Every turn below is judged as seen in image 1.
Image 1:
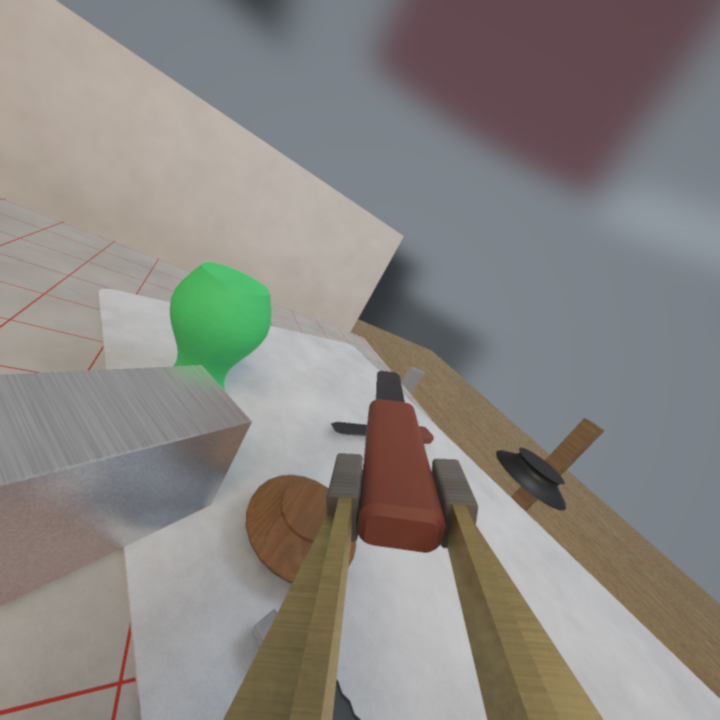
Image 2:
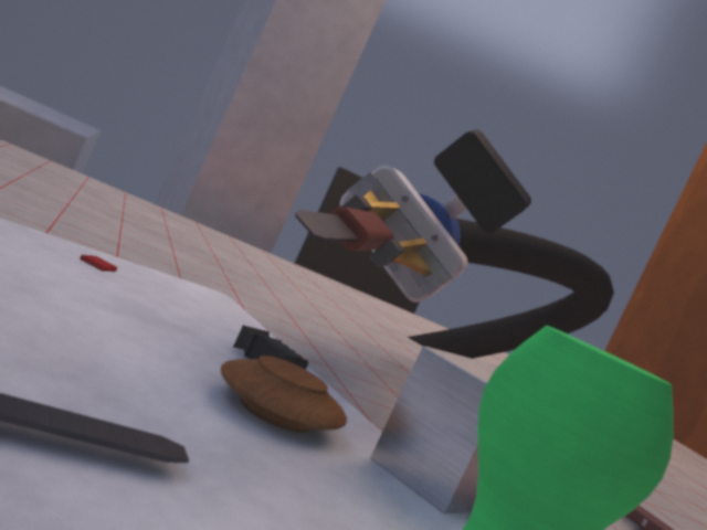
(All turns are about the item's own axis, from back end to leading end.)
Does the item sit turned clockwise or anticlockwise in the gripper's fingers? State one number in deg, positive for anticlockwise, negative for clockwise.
-5
